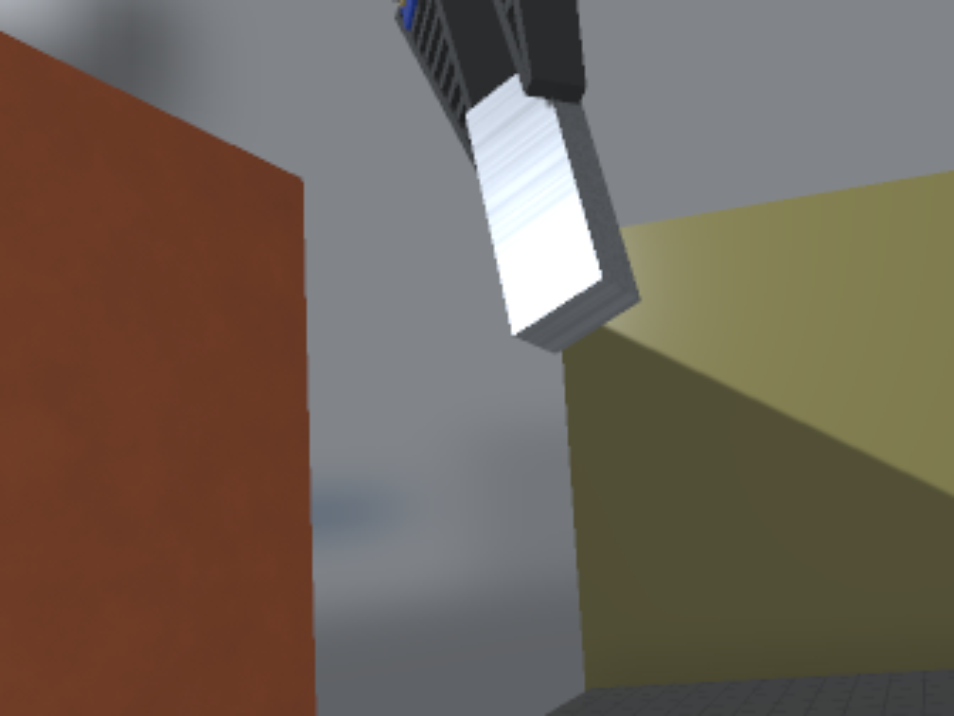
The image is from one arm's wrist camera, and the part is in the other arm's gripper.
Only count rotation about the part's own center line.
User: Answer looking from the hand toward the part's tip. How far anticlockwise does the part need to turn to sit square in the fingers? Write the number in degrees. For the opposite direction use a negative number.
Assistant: -30
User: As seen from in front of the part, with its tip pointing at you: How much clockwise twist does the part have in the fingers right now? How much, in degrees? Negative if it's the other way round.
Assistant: 30
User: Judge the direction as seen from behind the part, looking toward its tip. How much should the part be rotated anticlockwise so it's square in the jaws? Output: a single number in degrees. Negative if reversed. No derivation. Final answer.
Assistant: -30
